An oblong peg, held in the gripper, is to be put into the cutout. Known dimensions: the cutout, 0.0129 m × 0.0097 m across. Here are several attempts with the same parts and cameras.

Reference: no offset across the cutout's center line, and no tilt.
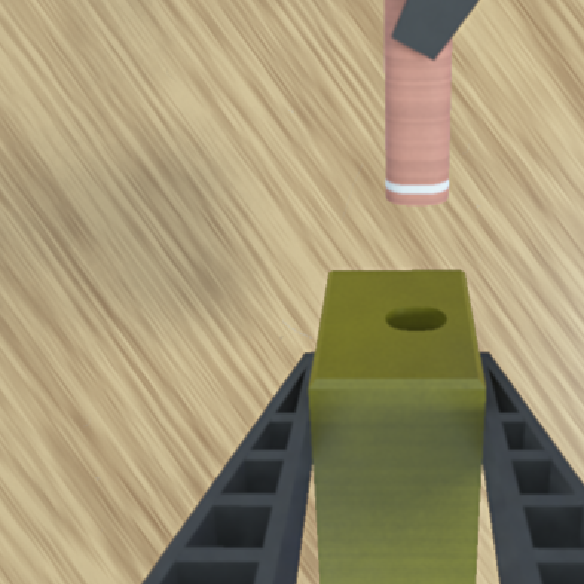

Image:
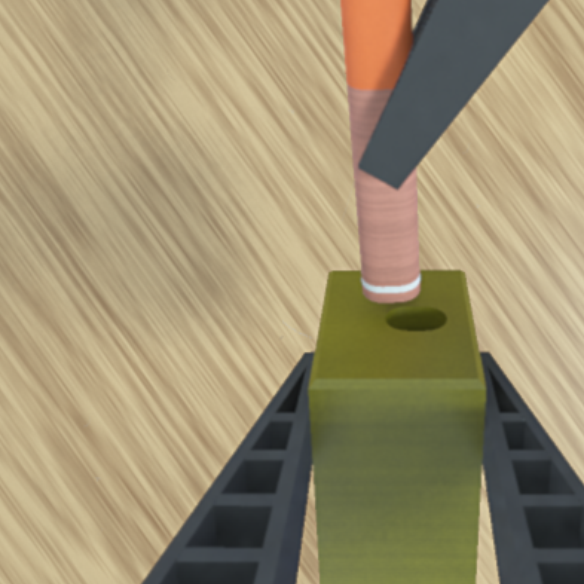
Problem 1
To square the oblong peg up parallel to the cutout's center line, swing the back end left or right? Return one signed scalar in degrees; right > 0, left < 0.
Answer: 2

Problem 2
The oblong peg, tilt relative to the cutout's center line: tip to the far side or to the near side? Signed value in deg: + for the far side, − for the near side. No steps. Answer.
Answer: 9

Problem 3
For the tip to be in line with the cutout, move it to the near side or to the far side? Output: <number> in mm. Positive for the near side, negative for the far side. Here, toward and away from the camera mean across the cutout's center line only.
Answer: 5.2

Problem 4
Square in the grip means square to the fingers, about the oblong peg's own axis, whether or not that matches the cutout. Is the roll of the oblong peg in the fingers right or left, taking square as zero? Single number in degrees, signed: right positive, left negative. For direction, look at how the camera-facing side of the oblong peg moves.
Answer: 0

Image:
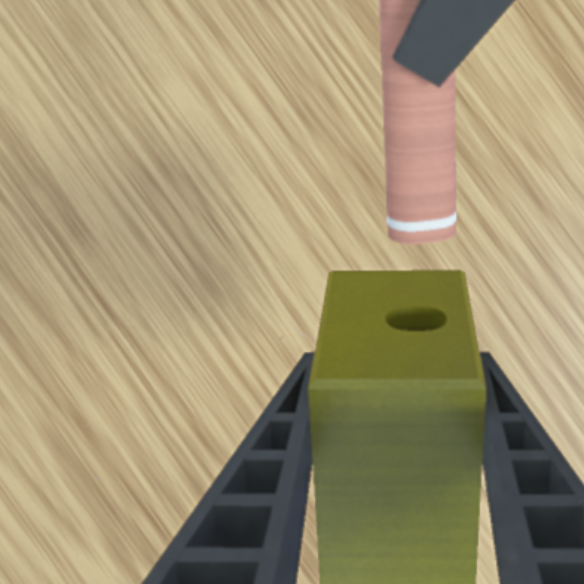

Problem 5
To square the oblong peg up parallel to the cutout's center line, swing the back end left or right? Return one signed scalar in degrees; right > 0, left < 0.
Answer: 2

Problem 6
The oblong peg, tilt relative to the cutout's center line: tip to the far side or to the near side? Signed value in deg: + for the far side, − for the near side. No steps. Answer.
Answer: -3

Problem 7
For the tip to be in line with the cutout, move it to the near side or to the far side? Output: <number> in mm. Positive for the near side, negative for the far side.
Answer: -14.7

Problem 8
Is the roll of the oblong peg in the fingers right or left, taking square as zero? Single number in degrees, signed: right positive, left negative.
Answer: 9

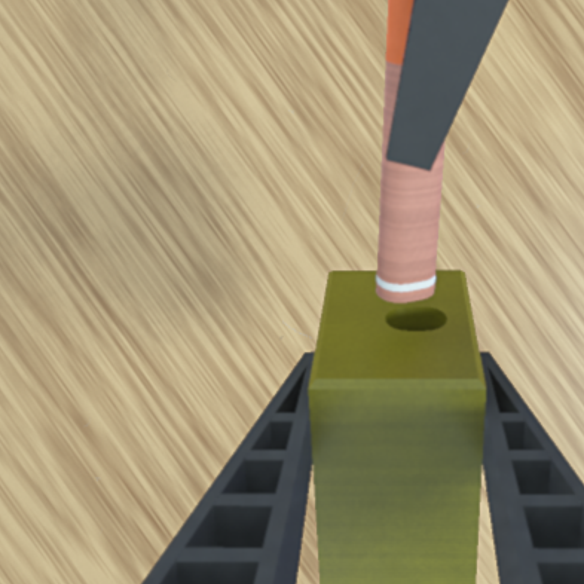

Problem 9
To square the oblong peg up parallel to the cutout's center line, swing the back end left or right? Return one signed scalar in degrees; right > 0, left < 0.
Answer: -3

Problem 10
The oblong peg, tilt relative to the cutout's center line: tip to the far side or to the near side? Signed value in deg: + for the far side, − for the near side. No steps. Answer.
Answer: 0

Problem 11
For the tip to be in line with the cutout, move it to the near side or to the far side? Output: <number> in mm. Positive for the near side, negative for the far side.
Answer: -0.2

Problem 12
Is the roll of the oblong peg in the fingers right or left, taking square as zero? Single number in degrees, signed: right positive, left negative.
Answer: 25

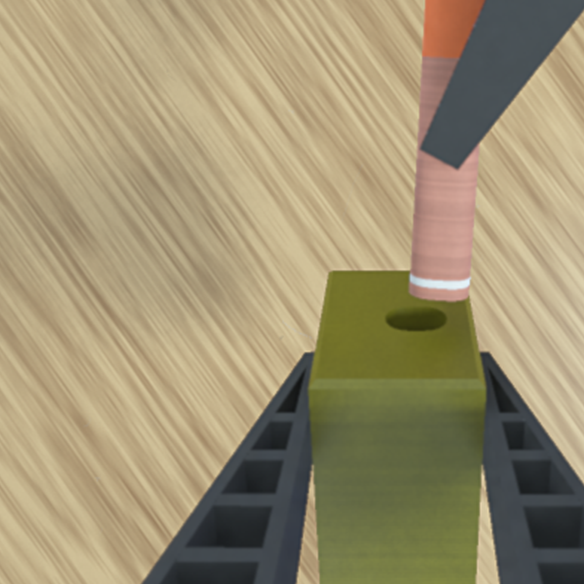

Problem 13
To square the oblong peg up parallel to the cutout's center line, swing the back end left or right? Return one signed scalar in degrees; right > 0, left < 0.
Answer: -2

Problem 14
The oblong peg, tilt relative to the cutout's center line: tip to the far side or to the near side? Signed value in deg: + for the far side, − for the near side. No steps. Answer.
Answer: -11

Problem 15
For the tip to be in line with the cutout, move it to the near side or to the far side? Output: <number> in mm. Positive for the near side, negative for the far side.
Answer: -0.1

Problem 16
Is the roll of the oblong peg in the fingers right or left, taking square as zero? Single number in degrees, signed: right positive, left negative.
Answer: 4

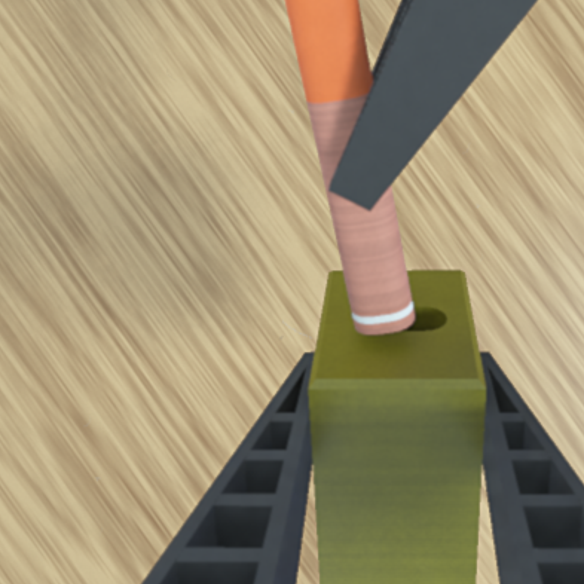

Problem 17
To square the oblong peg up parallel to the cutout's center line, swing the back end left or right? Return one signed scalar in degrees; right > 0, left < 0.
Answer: 9

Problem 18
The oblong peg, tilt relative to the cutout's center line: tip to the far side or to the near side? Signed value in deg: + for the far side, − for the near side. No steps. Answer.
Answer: 1

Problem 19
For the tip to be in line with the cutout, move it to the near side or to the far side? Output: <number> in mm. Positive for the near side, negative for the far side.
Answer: -5.5

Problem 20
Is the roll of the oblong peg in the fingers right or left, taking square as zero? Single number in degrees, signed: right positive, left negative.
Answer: 0

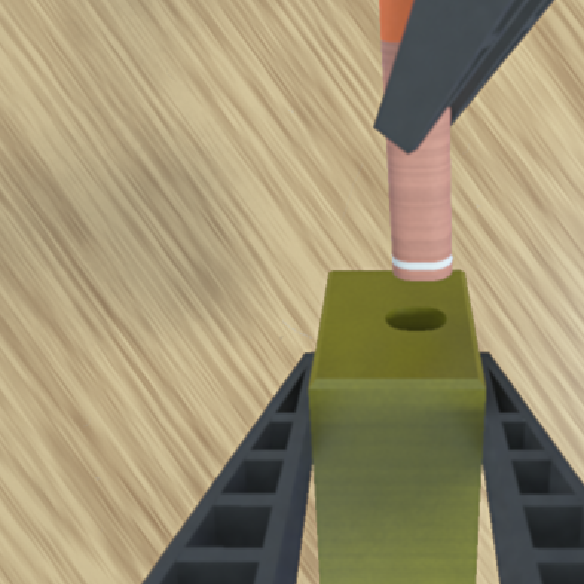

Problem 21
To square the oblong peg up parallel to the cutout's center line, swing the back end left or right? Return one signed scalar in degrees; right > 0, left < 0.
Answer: 2

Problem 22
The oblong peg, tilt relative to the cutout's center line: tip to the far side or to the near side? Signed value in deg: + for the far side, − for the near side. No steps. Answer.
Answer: 1

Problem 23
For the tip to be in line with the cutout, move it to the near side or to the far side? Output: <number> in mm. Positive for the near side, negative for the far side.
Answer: 1.1

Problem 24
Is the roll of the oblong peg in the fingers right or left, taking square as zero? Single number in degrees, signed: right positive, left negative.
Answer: 23

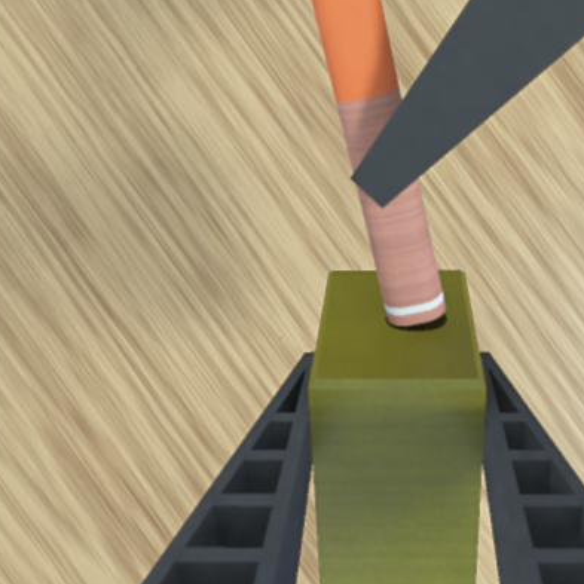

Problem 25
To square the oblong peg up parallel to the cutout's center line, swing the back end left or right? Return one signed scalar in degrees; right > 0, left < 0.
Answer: 12

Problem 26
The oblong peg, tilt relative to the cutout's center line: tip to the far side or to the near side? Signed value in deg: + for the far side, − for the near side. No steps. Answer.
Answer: -1

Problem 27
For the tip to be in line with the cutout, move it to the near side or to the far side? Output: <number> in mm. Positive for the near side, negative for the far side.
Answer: 0.2

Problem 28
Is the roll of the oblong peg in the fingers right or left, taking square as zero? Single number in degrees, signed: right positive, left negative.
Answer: 19
